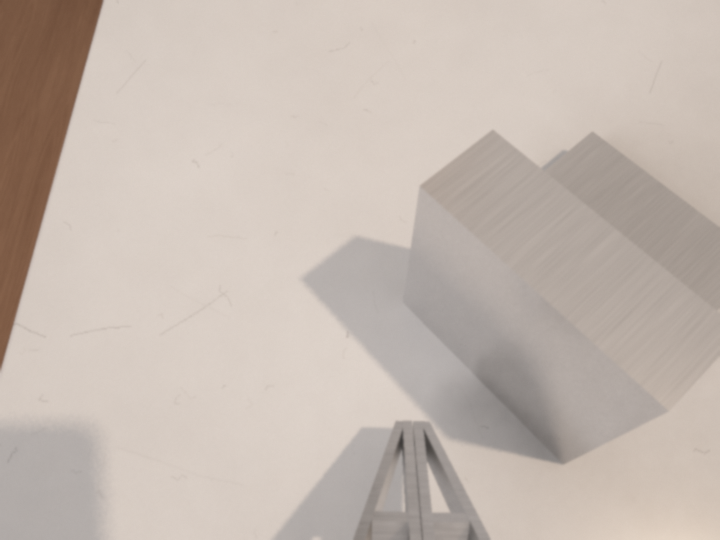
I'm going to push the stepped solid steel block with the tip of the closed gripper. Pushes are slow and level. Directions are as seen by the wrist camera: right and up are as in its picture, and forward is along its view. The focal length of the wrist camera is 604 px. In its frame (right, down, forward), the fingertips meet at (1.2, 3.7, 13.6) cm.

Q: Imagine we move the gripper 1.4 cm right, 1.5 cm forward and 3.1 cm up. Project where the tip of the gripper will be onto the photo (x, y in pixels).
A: (464, 290)

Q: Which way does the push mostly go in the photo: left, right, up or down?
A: up

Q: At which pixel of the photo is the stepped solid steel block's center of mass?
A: (559, 292)

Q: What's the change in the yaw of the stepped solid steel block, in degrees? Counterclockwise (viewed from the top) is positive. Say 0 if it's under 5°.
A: -18

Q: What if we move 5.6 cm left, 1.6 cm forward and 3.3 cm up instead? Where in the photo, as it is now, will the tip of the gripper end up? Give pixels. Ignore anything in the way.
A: (182, 283)
